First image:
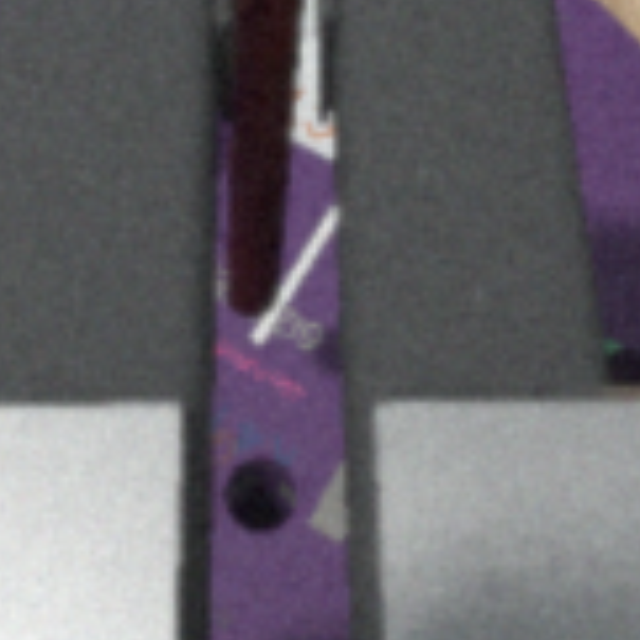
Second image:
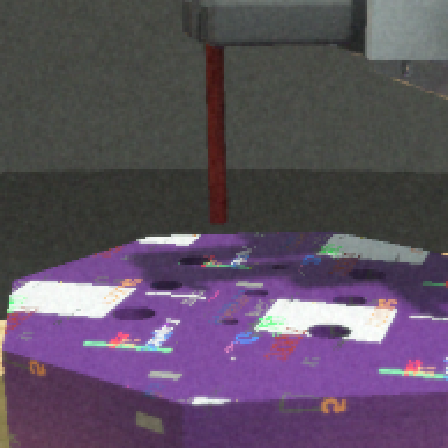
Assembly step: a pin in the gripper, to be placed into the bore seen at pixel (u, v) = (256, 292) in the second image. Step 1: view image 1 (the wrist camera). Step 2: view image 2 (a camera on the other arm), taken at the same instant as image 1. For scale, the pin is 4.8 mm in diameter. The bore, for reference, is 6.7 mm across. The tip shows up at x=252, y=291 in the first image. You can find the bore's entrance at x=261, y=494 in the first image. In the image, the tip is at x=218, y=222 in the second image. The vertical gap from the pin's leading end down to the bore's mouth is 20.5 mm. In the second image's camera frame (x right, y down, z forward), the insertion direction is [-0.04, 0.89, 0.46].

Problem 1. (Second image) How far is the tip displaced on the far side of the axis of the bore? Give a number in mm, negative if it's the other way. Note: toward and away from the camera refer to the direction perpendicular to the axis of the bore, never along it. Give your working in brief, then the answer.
The second image: tip at x=218, y=222, bore at x=256, y=292
The first image: tip at x=252, y=291, bore at x=261, y=494
Let g be the gap along the axis, d the offset away from the second image's camera, and s the offset to the right in the second image
s ≈ -10.2 mm
In the second image it looks 18.6 mm out along the axis: 0.95 g + 0.3 d = 18.6
In the first image it looks -0.1 mm across the axis (right is positive): 0.95 d - 0.3 s = -0.1
Solving: g = 20.6 mm, d = -3.3 mm
So: -3.3

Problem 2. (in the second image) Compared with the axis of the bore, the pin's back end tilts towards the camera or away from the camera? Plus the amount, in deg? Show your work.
If it were straight, the pin would be seen about 76° from end-on
It's seen about 78° from end-on
Its back end leans 78 - 76 = 2° away from the camera, so its tip points towards the camera
So: 2 deg away

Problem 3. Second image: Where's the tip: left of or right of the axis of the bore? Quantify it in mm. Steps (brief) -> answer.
Tip at x=218, y=222, bore at x=256, y=292
Gap along the axis ≈ 20.5 mm
Pushed straight in, it lands at x=218, y=296
Its miss has a component of 37.6 px left
Scale that way ≈ 3.7 px/mm
Offset = 37.6 / 3.7 = 10.2 mm
So: 10.2 mm left
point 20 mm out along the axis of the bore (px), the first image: x=258, y=418
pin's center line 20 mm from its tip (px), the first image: x=259, y=179
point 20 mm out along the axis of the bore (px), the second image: x=256, y=220
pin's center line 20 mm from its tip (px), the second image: x=216, y=147
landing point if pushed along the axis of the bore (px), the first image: x=255, y=378

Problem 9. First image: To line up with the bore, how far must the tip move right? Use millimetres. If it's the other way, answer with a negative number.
0.1
